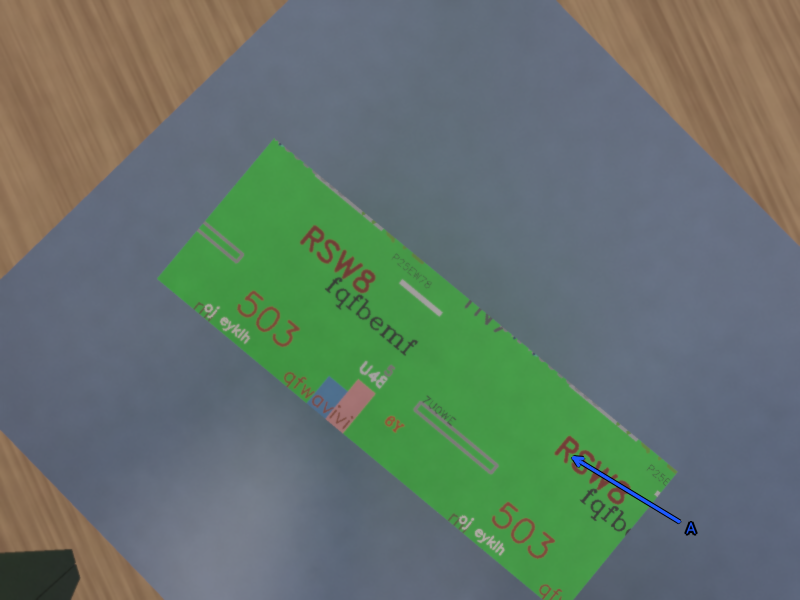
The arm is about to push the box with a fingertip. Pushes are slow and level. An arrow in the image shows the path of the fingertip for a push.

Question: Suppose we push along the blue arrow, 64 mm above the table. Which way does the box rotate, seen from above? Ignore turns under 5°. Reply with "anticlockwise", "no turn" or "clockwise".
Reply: no turn
